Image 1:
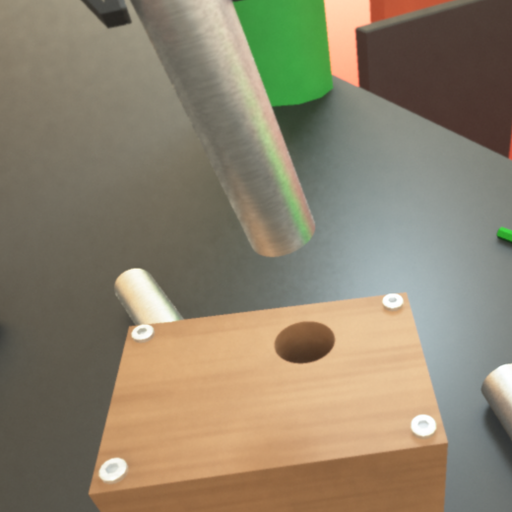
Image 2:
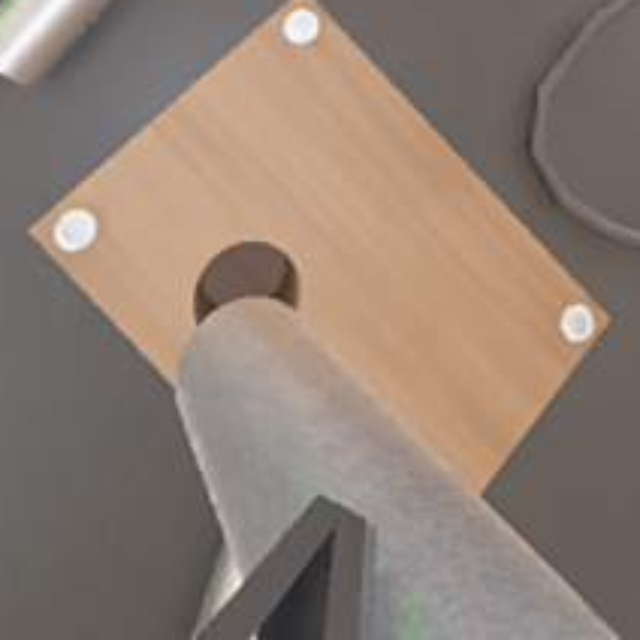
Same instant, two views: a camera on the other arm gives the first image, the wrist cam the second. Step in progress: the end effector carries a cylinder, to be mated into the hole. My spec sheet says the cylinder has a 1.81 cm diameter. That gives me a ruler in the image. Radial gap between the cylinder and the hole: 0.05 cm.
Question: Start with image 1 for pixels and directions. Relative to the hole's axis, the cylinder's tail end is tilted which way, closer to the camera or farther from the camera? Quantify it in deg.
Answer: closer, 4 degrees
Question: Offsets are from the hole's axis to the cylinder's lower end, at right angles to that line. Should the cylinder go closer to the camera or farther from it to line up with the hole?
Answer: Closer
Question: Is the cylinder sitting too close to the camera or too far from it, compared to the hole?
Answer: Too far
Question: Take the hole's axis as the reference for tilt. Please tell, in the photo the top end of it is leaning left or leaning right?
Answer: left
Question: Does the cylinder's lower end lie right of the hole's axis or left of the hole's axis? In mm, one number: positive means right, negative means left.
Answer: -0.6
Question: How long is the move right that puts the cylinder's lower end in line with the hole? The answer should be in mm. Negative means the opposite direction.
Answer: 0.6
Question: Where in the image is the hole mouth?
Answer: [304, 341]
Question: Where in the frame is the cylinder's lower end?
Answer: [283, 233]
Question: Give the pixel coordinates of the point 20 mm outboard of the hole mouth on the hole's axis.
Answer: [295, 291]
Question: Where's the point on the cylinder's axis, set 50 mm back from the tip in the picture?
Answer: [203, 50]
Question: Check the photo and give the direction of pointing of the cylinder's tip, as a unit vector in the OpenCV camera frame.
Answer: [0.20, 0.63, 0.75]
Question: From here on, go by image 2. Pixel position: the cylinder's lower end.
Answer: [246, 369]
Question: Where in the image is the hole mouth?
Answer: [247, 296]
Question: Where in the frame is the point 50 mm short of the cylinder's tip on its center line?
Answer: [381, 581]
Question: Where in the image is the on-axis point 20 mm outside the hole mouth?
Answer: [251, 320]
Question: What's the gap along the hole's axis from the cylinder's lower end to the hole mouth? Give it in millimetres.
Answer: 38.6 mm
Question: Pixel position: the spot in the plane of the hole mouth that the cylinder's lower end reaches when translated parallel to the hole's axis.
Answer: [240, 310]
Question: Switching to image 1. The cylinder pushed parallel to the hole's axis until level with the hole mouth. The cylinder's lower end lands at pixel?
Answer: [301, 336]
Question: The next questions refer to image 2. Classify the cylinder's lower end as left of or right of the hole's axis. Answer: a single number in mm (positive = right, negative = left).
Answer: -1.1
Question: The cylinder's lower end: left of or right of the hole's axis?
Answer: left
